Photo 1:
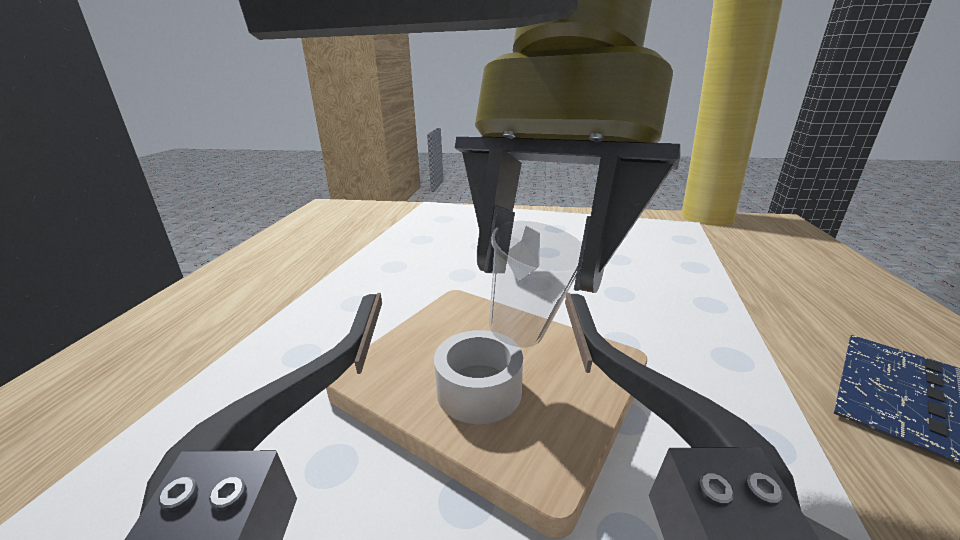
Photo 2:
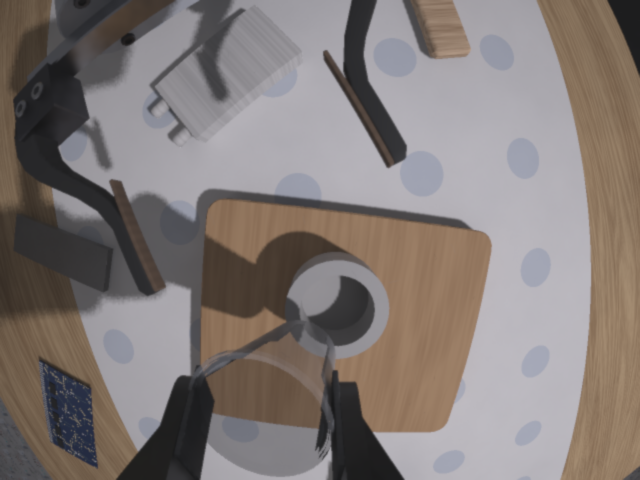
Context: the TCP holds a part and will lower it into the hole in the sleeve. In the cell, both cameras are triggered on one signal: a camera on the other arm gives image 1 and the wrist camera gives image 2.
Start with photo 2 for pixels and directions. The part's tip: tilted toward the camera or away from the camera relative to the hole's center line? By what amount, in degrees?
Away, 1.0°
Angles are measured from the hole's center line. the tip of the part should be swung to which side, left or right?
left
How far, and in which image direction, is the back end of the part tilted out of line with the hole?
12.5° to the left
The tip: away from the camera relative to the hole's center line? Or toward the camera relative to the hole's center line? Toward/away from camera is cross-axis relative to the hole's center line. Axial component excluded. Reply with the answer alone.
Away
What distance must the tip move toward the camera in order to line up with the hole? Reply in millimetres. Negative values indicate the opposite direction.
11
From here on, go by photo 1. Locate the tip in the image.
(516, 327)
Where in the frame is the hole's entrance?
(478, 356)
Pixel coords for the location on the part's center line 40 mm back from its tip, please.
(538, 251)
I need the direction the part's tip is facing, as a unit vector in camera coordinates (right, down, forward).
[-0.17, 0.82, 0.54]
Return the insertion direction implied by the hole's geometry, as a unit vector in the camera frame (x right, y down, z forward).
[0.01, 0.89, 0.45]
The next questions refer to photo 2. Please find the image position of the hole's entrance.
(337, 312)
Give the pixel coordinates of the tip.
(301, 352)
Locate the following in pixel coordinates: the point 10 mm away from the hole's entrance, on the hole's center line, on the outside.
(338, 321)
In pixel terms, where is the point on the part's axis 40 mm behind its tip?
(260, 414)
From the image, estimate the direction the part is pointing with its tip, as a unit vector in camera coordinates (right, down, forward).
[0.21, -0.10, 0.97]
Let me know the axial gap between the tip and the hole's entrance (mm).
13 mm
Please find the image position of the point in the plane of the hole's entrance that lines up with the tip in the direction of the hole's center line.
(302, 338)
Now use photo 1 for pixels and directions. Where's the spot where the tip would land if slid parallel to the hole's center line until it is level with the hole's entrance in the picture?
(515, 350)
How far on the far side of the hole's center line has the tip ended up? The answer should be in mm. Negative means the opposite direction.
5
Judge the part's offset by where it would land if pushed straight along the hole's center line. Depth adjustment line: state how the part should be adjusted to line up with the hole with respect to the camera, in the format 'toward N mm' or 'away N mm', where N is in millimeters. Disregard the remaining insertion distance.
toward 5 mm
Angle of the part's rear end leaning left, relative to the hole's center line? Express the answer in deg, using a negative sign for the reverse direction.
-11.0
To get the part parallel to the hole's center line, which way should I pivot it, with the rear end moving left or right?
Left
